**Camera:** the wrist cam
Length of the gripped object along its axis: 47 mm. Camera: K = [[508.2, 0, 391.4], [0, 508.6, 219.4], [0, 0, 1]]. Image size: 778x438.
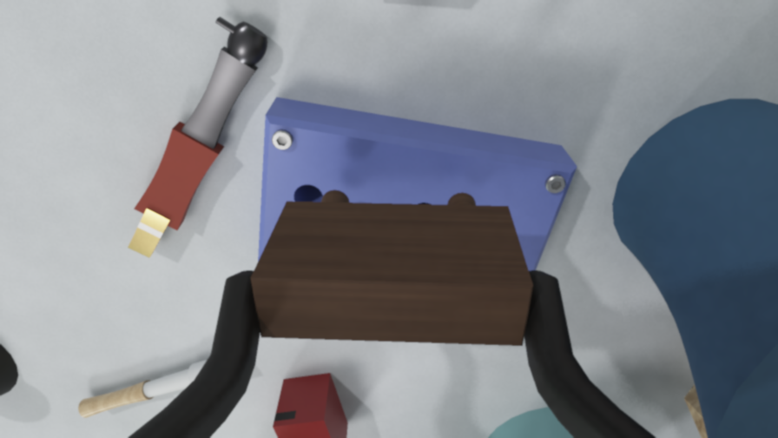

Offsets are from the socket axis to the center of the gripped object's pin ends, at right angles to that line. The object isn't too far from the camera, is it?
No, it isn't.

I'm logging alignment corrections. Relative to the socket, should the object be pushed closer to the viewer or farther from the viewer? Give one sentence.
It should be pushed farther from the viewer.

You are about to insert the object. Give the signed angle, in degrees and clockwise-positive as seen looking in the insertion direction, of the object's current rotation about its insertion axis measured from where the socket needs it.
-10°

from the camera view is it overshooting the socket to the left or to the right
to the right

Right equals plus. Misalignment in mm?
9.1 mm

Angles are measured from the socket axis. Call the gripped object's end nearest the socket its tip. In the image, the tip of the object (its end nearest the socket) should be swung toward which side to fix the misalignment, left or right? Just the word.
left

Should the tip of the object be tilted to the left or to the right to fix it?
The tip should be tilted to the left.
